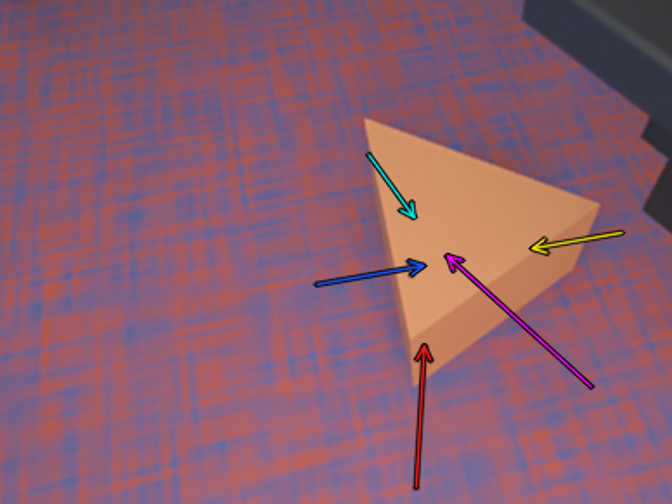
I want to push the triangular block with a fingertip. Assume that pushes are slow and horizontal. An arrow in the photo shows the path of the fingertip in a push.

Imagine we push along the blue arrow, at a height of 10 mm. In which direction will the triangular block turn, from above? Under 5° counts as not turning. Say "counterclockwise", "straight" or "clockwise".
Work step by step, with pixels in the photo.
The push goes from (316, 284) to (423, 265).
In the photo, it goes mostly right.
The center of mass is at (454, 247). Projected to the push's height, it's at (453, 261).
The push's line passes through the center of mass.
Pushing right, through the center of mass, slides it with almost no turn.
Answer: straight
